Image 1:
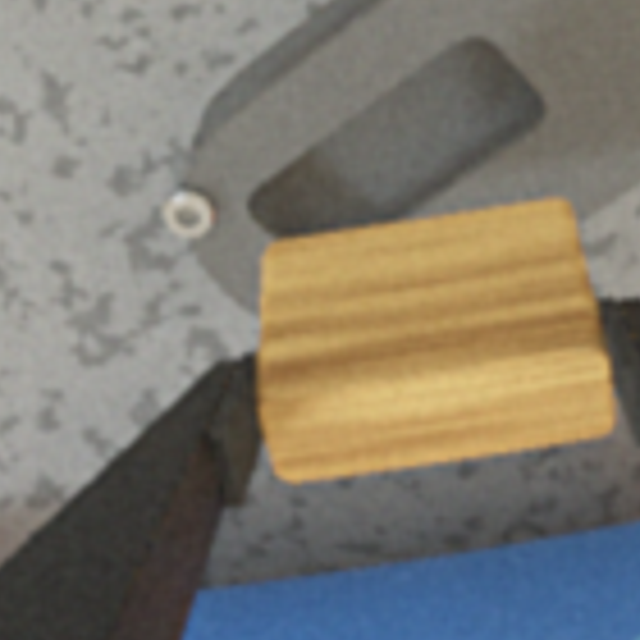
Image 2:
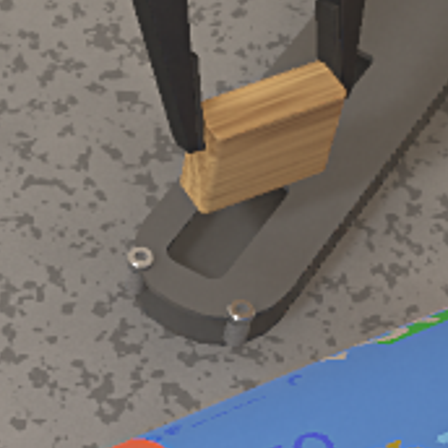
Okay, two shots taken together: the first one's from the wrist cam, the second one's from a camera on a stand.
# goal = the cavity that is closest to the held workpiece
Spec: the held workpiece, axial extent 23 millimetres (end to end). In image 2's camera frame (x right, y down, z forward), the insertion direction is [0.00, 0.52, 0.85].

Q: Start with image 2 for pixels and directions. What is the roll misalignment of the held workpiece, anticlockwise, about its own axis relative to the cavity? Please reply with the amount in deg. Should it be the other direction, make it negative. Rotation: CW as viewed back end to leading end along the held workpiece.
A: -30

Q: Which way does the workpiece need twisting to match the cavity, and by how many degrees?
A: Counterclockwise, 30°

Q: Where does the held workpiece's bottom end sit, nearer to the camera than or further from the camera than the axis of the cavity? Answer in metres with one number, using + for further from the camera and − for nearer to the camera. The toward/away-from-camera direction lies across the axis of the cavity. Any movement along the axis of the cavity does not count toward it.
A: -0.0006

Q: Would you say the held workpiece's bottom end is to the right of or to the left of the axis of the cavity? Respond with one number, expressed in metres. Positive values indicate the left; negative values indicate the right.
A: -0.0030
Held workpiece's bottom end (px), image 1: (423, 262)
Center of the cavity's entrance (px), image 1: (394, 159)
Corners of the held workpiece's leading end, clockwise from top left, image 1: (260, 242), (570, 193), (579, 280), (283, 326)
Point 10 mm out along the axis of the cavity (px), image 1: (398, 212)
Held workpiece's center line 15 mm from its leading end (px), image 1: (432, 361)
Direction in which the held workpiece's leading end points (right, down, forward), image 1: [-0.06, -0.51, 0.86]
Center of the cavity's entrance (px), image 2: (228, 220)
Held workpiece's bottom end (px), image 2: (252, 175)
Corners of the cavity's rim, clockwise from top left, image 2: (238, 159), (294, 186), (217, 283), (161, 254)
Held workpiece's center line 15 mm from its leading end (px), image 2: (264, 126)
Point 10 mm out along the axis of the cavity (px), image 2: (235, 189)
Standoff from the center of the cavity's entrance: 0.0160 m
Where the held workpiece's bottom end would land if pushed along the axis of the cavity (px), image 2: (241, 224)
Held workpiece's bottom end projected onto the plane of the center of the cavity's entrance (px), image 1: (414, 174)
